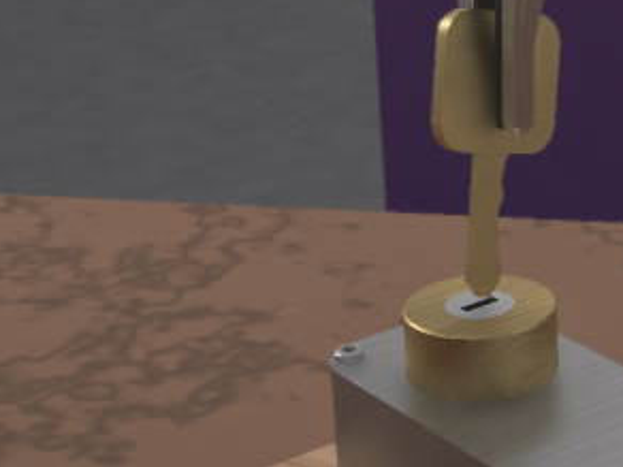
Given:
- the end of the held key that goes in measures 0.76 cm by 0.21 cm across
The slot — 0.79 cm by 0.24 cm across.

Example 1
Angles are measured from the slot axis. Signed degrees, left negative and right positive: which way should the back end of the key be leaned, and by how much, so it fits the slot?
-6.4°

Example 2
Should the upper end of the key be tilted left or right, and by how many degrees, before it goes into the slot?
Left, 6.4 degrees

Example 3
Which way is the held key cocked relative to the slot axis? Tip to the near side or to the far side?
near side

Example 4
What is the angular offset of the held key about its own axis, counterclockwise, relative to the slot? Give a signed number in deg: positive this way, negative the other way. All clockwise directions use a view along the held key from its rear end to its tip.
0.3

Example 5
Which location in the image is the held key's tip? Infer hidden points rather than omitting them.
(482, 296)

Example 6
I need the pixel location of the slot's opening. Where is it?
(479, 304)

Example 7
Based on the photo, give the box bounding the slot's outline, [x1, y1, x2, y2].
[459, 296, 500, 312]

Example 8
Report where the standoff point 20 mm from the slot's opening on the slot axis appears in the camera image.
(475, 208)

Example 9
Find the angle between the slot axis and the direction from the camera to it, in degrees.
65.7

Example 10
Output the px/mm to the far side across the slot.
2.1

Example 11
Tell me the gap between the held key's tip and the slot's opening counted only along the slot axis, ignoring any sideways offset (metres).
0.0022

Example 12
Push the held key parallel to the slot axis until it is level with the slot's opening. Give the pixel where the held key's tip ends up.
(482, 307)
